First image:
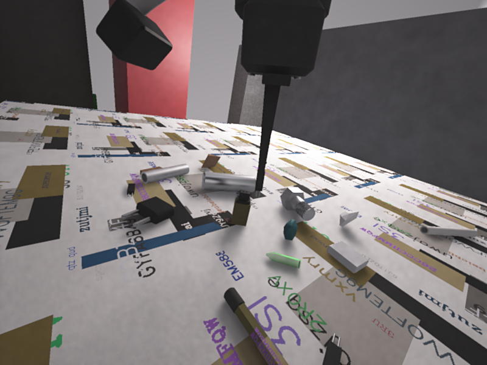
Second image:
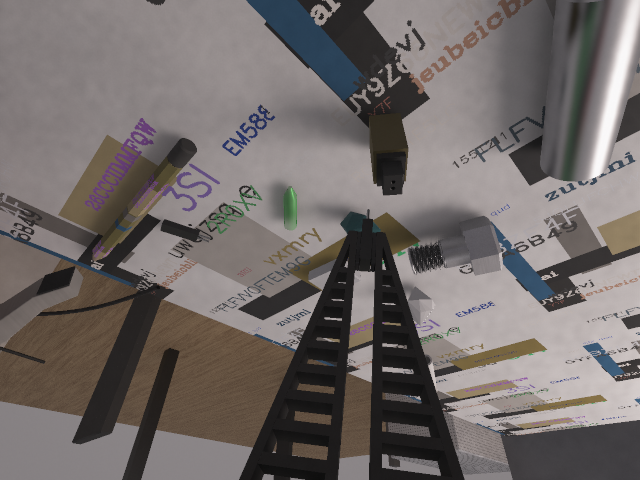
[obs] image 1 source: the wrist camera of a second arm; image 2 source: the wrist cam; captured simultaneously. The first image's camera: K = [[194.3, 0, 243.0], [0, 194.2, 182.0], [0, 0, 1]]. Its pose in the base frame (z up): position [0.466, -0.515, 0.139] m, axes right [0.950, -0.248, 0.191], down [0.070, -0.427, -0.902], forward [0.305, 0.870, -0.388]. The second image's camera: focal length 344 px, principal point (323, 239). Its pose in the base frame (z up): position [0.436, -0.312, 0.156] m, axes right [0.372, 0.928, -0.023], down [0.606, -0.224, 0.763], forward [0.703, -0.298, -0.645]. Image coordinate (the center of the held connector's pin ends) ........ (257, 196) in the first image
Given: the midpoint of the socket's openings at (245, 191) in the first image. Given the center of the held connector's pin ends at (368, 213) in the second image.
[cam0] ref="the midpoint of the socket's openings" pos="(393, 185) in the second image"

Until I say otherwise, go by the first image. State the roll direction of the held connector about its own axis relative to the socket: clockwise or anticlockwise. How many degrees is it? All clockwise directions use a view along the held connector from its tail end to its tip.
Clockwise, 4 degrees

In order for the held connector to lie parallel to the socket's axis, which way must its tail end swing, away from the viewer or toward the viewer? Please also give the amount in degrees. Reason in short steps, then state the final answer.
If it were straight, the held connector would be seen about 64° from end-on
It's seen about 58° from end-on
Its tail end leans 64 - 58 = 6° toward the viewer, so its tip points away from the viewer
So: Away, 6 degrees

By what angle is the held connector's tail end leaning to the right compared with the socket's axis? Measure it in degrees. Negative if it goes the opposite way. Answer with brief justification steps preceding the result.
Tip at (257, 196)
10 mm back along its center line: (258, 188)
If it were straight, that would be at (259, 188)
The difference has a component of 0.8 px to the left
At about 0.92 px/mm, that's 0.8 / 0.92 = 0.9 mm
Its tail end leans asin(0.9 / 10) = 5° that way, so its tip points to the right
So: -5

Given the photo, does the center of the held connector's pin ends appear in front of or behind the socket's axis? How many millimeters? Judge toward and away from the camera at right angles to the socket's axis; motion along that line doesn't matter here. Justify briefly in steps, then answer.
The first image: tip at (257, 196), socket at (245, 191)
The second image: tip at (368, 213), socket at (393, 185)
Let g be the gap along the axis, d the offset away from the first image's camera, and s the offset to the right in the first image
s ≈ 15.0 mm
In the first image it looks -2.0 mm out along the axis: 0.9 g + 0.43 d - 0.02 s = -2.0
In the second image it looks -13.1 mm across the axis (right is positive): 0.96 d - 0.28 s = -13.1
Solving: g = 2.5 mm, d = -9.3 mm
So: In front, 9.3 mm

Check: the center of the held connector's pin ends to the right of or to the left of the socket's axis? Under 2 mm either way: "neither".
Right

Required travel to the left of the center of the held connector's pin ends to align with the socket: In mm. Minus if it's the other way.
15.0
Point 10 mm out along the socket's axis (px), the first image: (246, 184)
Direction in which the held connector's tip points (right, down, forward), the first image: [-0.09, 0.87, 0.48]
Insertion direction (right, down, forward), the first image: [-0.19, 0.90, 0.39]
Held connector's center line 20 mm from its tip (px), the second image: (366, 243)
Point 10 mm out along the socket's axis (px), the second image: (395, 201)
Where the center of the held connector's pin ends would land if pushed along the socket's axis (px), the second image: (367, 209)
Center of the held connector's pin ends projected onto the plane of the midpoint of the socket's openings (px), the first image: (257, 198)

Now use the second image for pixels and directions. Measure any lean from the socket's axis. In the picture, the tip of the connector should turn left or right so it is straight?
left

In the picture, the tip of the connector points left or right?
right
